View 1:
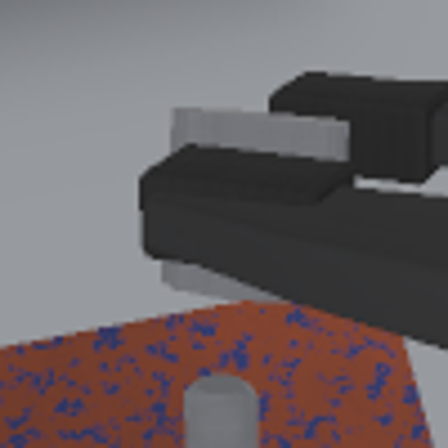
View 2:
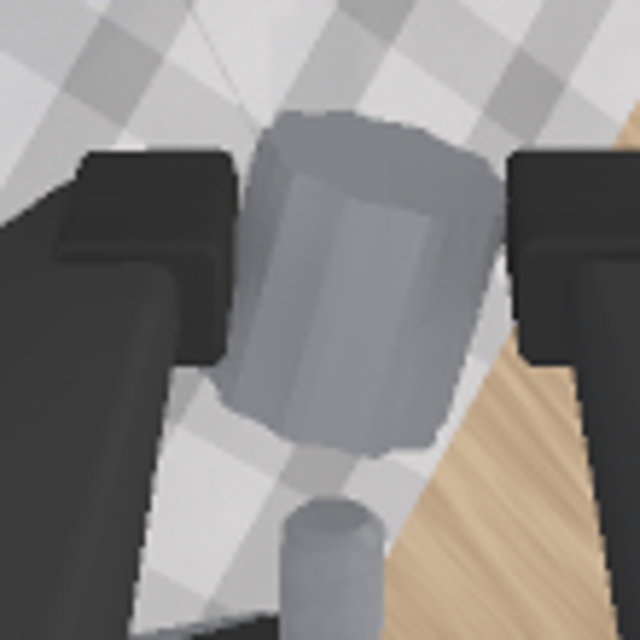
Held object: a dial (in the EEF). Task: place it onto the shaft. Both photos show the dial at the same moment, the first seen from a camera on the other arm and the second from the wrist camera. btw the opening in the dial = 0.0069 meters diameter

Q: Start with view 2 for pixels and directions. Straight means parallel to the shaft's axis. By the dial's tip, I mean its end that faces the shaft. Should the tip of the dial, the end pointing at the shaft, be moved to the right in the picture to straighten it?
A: Yes
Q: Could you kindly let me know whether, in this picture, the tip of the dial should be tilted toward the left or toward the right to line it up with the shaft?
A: The tip should be tilted toward the right.
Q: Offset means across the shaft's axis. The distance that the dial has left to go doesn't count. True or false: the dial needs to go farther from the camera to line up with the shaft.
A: True
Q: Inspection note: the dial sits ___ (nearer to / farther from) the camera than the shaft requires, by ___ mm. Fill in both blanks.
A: Nearer to, 3.2 mm
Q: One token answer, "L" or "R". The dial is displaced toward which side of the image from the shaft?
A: L
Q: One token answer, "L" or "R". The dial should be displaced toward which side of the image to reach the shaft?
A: R
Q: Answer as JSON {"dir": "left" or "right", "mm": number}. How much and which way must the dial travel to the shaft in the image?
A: {"dir": "right", "mm": 0.8}
